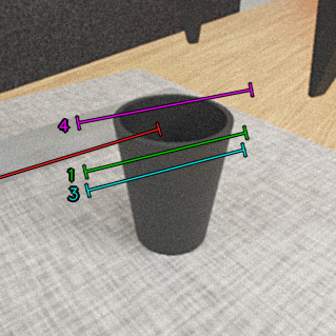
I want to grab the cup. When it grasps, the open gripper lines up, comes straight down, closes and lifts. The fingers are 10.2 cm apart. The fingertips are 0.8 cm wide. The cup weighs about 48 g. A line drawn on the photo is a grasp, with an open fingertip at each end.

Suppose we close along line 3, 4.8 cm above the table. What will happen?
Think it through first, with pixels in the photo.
Open fingertips: [87, 190] and [243, 149]
Way in: clear.
The fingers overlap it by 3.4 cm from their tips.
Width at the pads: 6.4 cm
Once gripped, the pads press on it head-on.
Weight: about 48 g
Center of mass: [172, 180], 0.1 cm horizontally from the middle of where it's gripped
The pads can hold that.
Answer: It's held firmly, and lifts cleanly.
